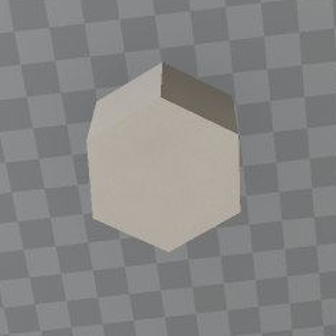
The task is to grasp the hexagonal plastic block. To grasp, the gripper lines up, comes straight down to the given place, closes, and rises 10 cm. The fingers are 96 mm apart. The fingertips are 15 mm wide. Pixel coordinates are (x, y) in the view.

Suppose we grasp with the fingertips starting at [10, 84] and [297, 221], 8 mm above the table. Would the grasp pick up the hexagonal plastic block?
Yes
